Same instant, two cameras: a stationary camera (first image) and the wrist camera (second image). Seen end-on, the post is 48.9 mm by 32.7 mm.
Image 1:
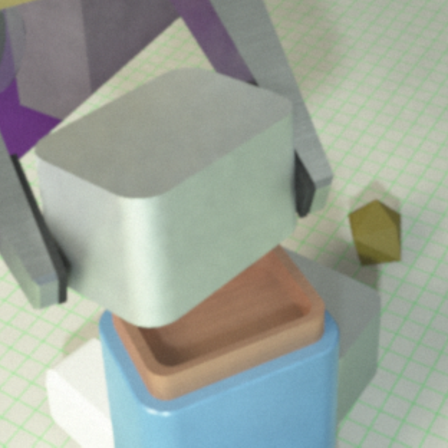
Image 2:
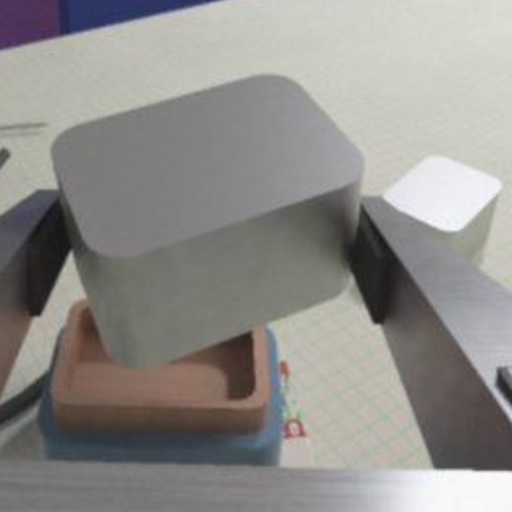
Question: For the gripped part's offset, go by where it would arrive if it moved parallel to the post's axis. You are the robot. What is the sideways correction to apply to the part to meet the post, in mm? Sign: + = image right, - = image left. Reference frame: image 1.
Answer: +9.3 mm
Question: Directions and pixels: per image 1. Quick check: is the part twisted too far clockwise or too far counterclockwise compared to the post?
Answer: counterclockwise
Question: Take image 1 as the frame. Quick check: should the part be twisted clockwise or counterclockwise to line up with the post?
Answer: clockwise
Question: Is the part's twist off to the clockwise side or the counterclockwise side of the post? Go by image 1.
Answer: counterclockwise
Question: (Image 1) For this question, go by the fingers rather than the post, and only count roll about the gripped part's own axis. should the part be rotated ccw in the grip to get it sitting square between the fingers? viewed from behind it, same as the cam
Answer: no
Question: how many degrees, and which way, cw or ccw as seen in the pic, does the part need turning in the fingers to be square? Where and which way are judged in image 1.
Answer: 24° cw
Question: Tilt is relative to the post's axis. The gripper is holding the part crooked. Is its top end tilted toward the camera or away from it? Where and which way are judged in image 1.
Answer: away
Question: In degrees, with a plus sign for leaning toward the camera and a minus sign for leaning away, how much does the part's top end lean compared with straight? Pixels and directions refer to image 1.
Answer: -9°
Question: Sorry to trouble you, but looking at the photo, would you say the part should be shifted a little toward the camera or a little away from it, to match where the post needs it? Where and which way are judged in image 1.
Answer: away
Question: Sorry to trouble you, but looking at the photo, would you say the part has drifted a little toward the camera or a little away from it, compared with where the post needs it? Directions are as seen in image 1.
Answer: toward
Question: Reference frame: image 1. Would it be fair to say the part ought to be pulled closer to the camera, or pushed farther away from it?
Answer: pushed
